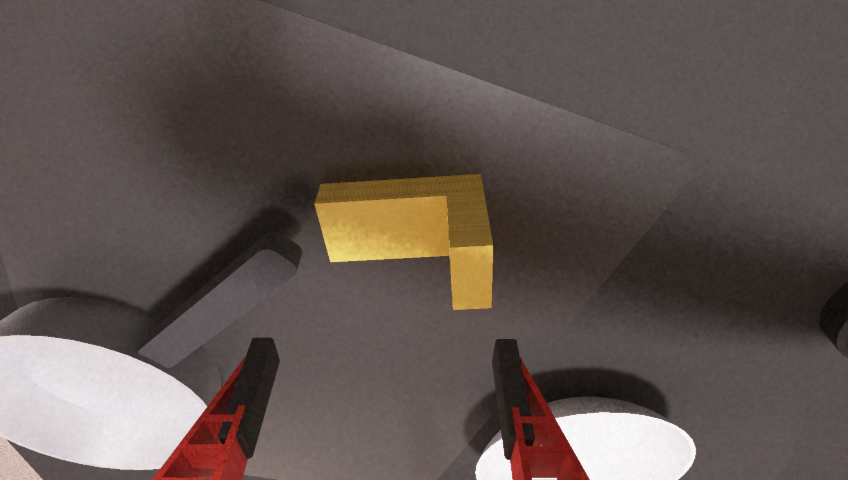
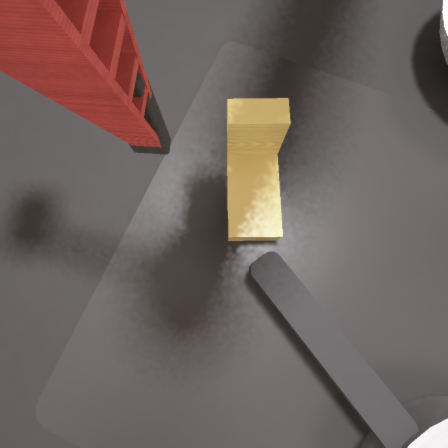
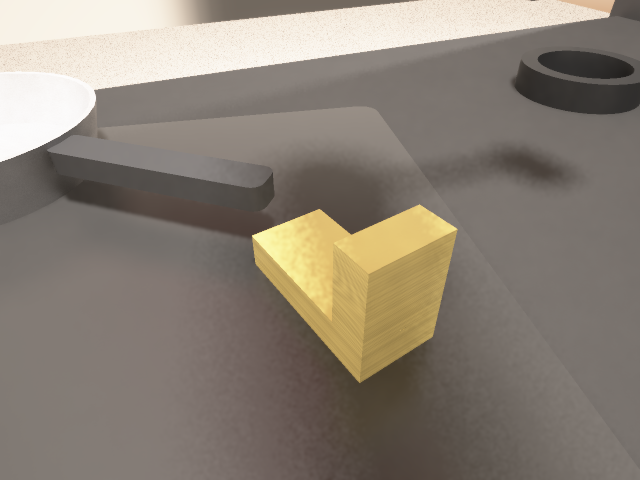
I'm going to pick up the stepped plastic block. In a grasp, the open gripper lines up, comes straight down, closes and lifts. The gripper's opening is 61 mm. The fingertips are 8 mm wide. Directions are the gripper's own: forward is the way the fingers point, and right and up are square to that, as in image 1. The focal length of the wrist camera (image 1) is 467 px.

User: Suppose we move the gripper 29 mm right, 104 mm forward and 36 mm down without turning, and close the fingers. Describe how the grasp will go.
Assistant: It's held firmly, and lifts cleanly.

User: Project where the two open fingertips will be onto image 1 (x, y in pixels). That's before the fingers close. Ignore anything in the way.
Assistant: [397, 224] and [519, 225]

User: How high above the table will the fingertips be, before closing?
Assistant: 21 mm

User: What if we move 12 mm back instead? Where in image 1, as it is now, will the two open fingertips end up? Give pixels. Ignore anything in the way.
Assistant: [266, 385] and [498, 386]

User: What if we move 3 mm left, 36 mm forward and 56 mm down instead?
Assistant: [316, 360] and [462, 361]

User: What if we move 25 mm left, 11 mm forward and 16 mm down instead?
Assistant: [217, 351] and [407, 352]

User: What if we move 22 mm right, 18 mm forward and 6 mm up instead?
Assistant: [359, 287] and [560, 288]

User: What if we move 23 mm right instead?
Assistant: [357, 349] and [573, 350]

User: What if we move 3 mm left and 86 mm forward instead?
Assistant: [318, 182] and [462, 183]
